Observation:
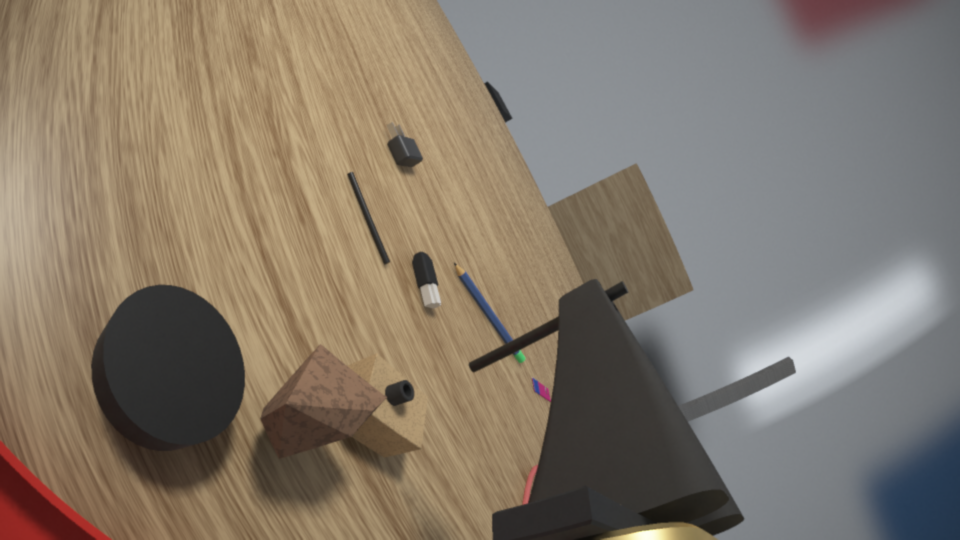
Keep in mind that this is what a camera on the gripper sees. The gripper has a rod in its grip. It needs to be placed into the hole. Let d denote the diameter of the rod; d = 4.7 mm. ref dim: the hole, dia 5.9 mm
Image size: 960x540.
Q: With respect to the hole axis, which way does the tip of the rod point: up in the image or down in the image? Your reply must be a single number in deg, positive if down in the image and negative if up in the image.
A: +5

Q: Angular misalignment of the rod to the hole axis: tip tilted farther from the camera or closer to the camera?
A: farther

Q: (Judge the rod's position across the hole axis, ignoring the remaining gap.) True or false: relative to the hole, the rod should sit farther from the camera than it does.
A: True
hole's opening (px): (408, 390)
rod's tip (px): (472, 367)
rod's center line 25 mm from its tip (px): (523, 341)
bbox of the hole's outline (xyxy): [403, 383, 412, 396]
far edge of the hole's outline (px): (411, 388)
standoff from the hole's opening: 35.2 mm
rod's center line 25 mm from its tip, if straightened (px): (527, 346)
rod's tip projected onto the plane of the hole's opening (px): (405, 390)
